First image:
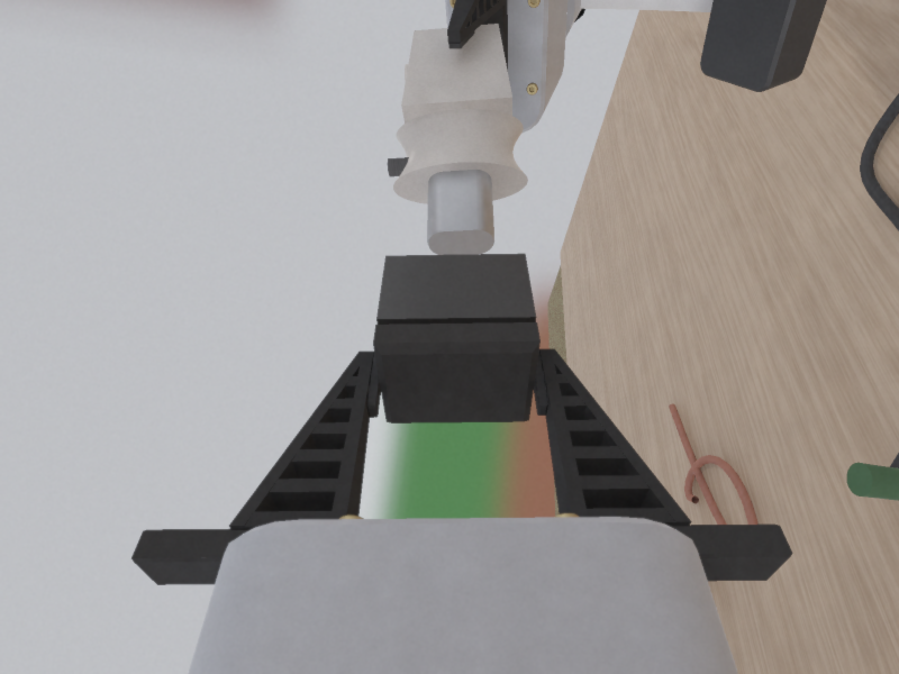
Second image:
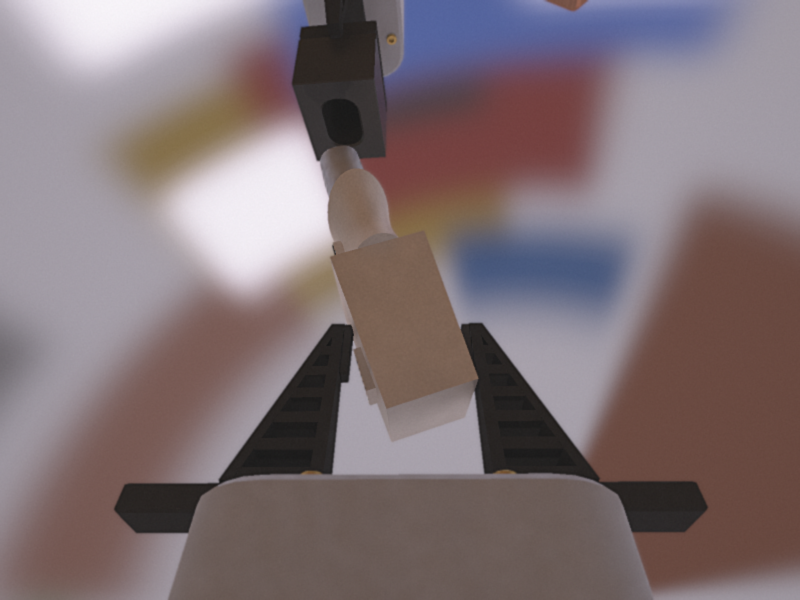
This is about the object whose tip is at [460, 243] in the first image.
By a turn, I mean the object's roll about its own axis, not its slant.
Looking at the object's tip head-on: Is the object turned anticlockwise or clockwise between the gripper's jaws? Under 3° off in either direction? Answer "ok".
ok

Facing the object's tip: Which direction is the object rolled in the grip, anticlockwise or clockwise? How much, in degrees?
0°
